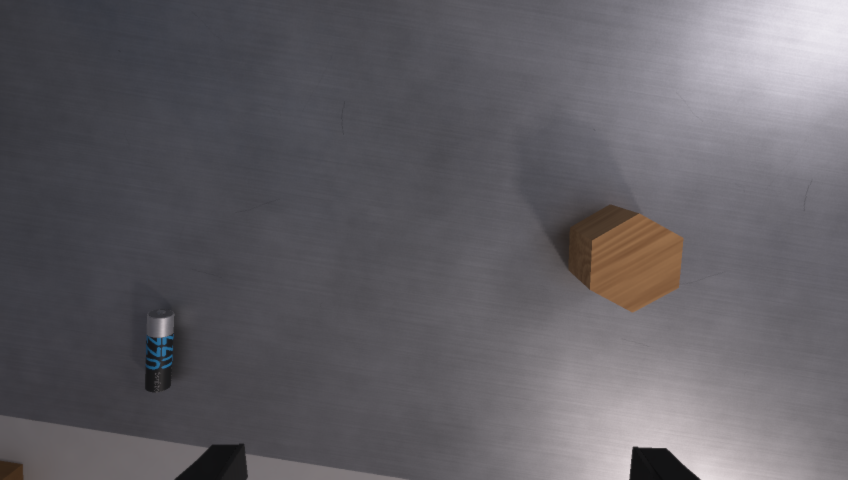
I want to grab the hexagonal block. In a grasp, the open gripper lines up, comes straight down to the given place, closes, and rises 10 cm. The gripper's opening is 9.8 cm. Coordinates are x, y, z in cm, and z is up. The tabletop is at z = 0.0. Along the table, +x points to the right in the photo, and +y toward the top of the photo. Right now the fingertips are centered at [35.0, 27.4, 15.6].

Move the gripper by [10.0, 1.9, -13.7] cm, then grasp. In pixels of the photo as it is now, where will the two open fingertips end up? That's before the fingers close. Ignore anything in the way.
[527, 258] and [707, 257]

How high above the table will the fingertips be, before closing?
1.9 cm

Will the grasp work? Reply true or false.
true

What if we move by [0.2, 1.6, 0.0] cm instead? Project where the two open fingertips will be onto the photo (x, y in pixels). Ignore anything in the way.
[248, 406] and [644, 408]

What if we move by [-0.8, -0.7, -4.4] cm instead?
[278, 390] and [552, 391]

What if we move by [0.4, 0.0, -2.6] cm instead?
[293, 401] and [604, 403]
